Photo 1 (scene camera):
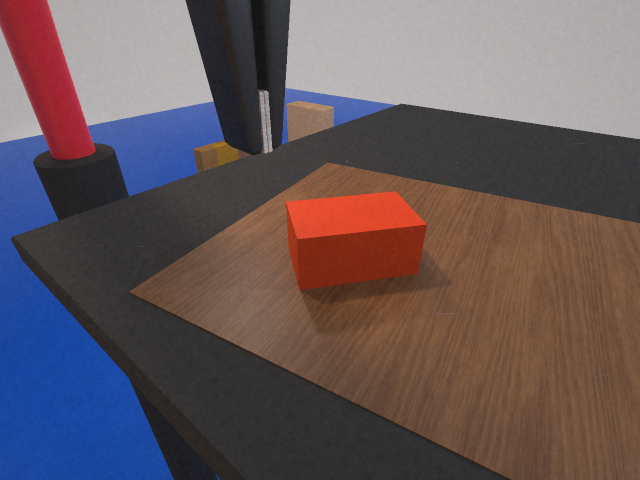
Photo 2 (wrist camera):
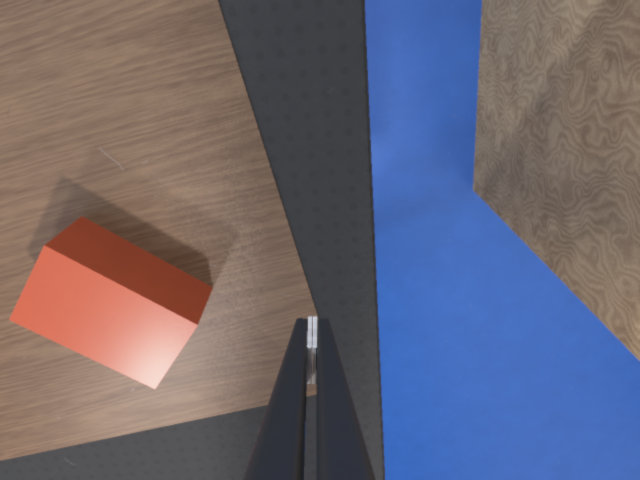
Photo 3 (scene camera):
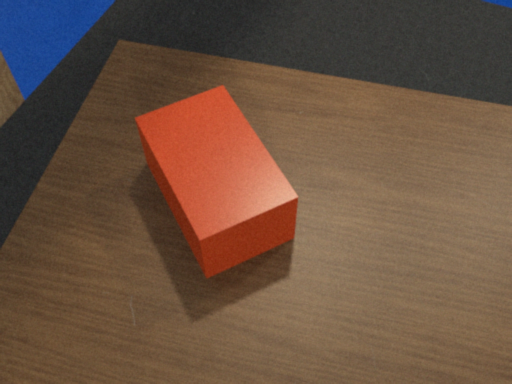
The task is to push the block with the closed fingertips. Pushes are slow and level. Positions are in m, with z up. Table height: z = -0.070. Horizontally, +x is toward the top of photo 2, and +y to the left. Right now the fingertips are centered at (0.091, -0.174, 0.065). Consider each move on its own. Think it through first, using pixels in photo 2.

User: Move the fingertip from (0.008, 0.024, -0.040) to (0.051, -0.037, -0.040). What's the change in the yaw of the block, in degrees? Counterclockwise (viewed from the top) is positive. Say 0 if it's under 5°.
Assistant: Center of mass: (118, 302)
Path: (2, 345) to (84, 285)
Looking along the push, its line passes 0.022 m left of the center of mass.
Pushing on the left turns it clockwise.
Answer: -37

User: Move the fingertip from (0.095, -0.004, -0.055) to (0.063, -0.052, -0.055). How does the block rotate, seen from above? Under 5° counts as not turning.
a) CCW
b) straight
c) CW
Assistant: Center of mass: (118, 302)
Path: (23, 207) to (116, 256)
Looking along the push, its line passes 0.024 m left of the center of mass.
Pushing on the left turns it clockwise.
Answer: c

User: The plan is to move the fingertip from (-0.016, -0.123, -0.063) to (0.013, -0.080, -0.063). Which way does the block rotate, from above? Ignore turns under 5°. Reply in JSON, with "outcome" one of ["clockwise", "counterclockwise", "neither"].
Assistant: Center of mass: (118, 302)
Path: (243, 352) to (175, 317)
Looking along the push, its line passes 0.002 m left of the center of mass.
That leaves almost no lever to turn it.
Answer: {"outcome": "neither"}
